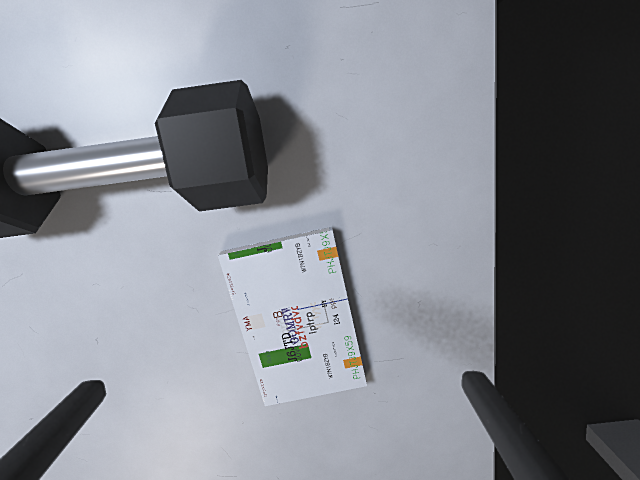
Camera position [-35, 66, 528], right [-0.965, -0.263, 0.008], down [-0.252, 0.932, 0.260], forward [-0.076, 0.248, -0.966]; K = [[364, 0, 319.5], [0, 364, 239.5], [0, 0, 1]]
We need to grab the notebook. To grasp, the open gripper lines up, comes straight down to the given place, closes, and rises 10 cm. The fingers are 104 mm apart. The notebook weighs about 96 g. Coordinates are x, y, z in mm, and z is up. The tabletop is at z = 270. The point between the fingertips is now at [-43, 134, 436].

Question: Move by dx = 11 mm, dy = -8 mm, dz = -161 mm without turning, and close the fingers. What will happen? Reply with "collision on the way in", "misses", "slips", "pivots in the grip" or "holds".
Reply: slips
